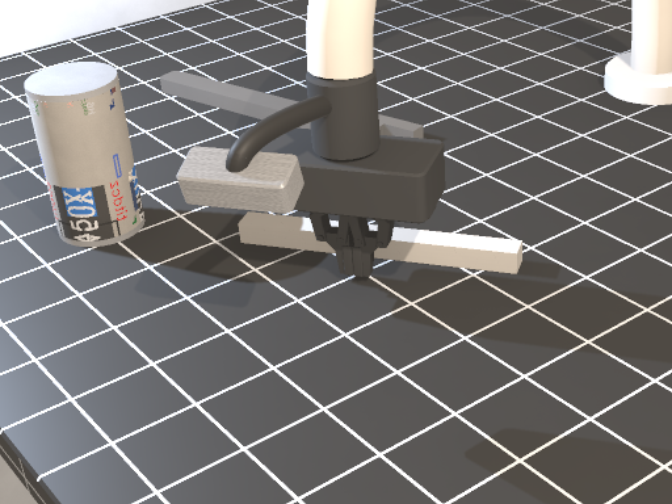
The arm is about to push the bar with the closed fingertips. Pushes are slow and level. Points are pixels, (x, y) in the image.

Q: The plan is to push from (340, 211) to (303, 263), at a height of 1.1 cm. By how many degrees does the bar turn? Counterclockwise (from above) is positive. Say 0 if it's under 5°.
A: 32
